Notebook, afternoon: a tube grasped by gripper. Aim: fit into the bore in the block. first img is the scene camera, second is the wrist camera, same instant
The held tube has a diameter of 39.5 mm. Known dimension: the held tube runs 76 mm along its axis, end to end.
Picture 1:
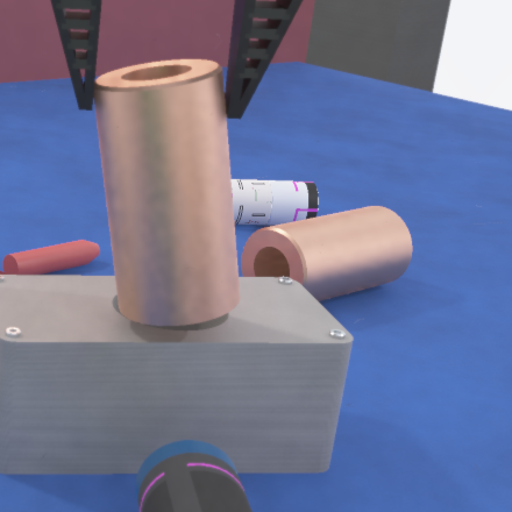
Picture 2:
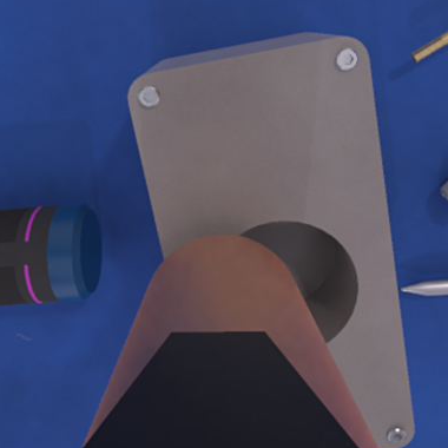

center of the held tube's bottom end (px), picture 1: (178, 301)
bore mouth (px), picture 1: (170, 307)
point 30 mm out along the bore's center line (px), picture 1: (179, 225)
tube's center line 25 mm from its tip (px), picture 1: (171, 230)
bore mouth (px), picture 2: (283, 291)
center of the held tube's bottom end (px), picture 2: (222, 312)
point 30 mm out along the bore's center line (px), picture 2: (302, 367)
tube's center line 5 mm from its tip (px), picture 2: (222, 320)
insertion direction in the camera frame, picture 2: [0.00, -0.21, 0.98]
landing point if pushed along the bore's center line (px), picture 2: (222, 293)
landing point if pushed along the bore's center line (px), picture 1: (175, 326)
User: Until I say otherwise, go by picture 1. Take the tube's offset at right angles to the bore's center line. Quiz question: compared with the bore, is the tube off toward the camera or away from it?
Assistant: Toward it
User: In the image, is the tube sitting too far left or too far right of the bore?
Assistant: Right
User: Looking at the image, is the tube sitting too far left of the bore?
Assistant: No
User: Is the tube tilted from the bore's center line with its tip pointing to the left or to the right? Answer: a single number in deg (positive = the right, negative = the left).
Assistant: 11
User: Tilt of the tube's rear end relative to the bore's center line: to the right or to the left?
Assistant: left
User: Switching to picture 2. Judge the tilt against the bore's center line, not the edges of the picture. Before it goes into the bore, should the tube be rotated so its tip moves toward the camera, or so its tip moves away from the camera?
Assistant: It should be rotated so its tip moves toward the camera.
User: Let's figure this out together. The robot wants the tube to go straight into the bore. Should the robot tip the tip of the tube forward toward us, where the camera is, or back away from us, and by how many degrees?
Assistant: Forward toward us, 11 degrees.
